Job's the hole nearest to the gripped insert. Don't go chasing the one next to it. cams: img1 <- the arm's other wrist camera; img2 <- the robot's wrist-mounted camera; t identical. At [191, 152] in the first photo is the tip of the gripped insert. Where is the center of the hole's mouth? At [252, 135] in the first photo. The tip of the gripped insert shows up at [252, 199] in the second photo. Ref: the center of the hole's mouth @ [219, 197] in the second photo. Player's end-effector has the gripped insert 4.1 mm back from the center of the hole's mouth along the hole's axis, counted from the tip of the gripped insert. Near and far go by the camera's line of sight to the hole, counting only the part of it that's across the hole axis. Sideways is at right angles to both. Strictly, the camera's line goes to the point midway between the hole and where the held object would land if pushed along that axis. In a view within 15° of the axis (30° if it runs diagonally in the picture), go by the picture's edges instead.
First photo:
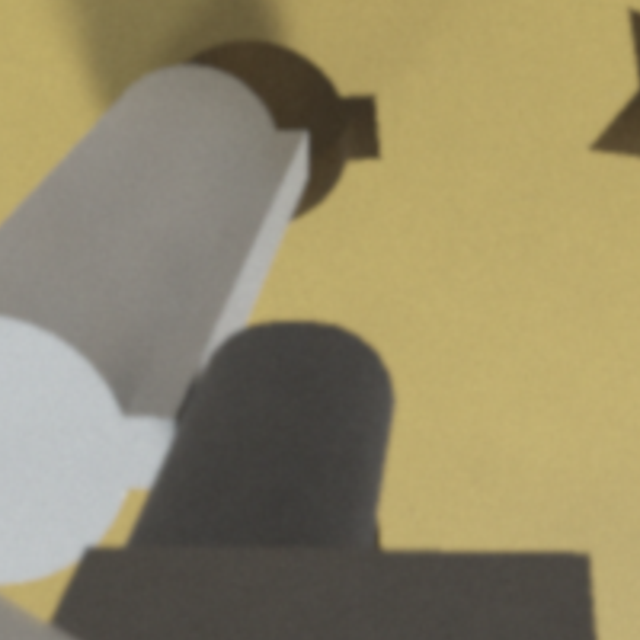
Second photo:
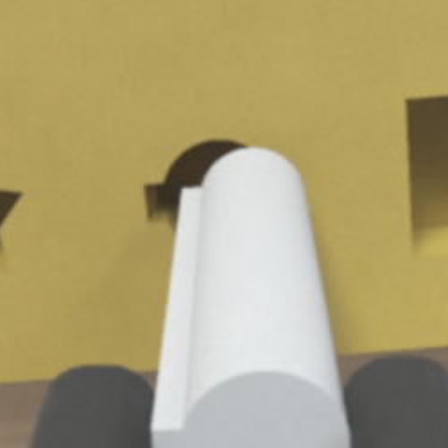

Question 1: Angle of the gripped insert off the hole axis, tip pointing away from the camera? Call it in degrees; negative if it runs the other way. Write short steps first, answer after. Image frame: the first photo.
If it were straight, the gripped insert would be seen about 20° from end-on
It's seen about 16° from end-on
Its rear end leans 20 - 16 = 4° towards the camera, so its tip points away from the camera
So: 4

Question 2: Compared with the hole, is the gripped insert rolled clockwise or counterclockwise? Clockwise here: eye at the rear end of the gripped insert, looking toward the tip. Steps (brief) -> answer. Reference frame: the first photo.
Across its tip, its midline runs from [89, 152] to [293, 153]
Matched to the hole, that would run from [90, 159] to [292, 146]
So it's rolled about 4° clockwise
So: Clockwise

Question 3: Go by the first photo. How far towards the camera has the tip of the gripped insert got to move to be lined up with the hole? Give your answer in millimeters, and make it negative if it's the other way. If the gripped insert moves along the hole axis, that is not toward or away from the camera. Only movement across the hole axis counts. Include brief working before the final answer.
The first photo: tip at [191, 152], hole at [252, 135]
The second photo: tip at [252, 199], hole at [219, 197]
Let g be the gap along the axis, d the offset away from the first photo's camera, and s the offset to the right in the first photo
s ≈ -5.2 mm
In the first photo it looks 3.4 mm out along the axis: 0.33 g + 0.94 d + 0.04 s = 3.4
In the second photo it looks -0.7 mm out along the axis: 0.22 g - 0.96 d - 0.15 s = -0.7
Solving: g = 4.0 mm, d = 2.4 mm
So: 2.4

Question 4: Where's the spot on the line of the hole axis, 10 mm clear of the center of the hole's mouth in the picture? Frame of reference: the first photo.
[242, 168]

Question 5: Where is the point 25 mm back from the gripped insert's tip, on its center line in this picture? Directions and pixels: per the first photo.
[146, 218]

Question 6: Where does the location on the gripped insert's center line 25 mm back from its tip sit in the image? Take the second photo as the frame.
[255, 254]

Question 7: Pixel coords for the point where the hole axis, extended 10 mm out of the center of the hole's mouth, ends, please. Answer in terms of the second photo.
[217, 211]

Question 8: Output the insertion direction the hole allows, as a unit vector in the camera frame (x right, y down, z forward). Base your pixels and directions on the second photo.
[0.03, -0.34, 0.94]

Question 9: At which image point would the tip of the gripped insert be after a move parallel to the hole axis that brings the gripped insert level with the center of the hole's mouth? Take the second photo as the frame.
[252, 194]

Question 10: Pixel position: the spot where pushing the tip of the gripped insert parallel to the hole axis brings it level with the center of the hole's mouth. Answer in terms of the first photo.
[196, 139]

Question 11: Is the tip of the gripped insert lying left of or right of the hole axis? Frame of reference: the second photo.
Right

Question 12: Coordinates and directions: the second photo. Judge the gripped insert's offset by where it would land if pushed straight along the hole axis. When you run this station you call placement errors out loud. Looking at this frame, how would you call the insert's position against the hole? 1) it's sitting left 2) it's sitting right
2
